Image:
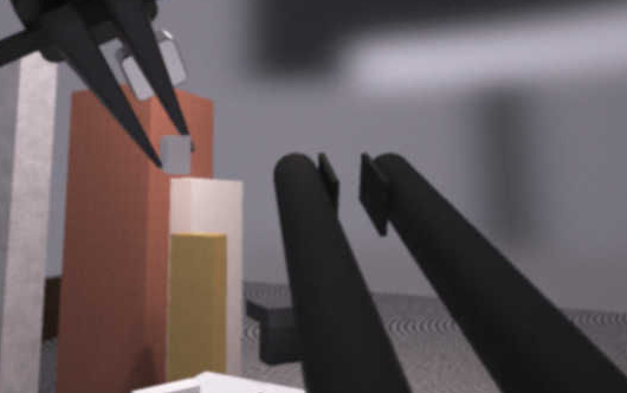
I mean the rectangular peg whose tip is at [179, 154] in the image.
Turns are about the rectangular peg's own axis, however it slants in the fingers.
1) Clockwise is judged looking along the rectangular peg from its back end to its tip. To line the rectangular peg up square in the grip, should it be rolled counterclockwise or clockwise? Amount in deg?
29° clockwise

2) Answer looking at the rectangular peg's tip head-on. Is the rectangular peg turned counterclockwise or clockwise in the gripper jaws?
clockwise
